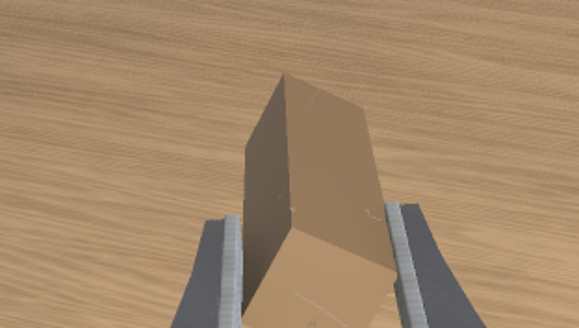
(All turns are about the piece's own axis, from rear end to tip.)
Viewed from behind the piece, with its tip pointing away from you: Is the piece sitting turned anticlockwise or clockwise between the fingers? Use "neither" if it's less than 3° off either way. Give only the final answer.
Clockwise

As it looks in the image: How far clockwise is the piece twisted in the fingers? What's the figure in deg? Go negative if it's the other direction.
+31

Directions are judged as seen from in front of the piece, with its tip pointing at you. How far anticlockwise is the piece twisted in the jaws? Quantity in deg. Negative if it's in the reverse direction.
+31

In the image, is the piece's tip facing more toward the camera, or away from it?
Away

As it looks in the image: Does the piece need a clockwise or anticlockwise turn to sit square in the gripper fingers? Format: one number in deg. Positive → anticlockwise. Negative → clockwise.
+31
